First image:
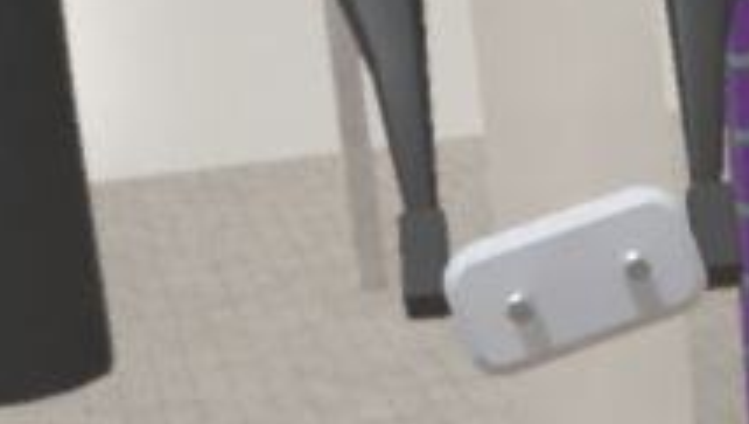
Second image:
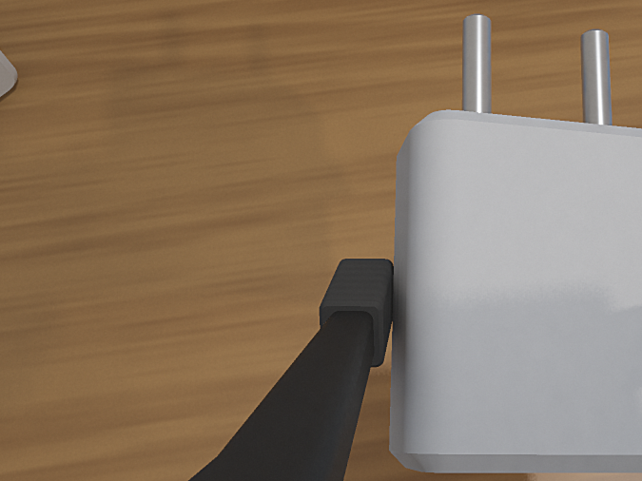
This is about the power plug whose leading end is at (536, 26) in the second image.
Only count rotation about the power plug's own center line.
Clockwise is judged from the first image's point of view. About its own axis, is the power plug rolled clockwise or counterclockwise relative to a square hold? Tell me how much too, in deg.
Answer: Counterclockwise, 14 degrees

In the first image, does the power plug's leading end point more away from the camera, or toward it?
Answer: Toward

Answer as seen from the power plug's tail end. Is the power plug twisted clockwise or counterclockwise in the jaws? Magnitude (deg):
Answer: Clockwise, 14 degrees

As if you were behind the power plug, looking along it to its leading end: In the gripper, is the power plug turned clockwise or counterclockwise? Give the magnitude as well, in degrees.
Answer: Clockwise, 14 degrees

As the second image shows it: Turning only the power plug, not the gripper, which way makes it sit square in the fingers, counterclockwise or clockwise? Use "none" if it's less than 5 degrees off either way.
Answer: Counterclockwise
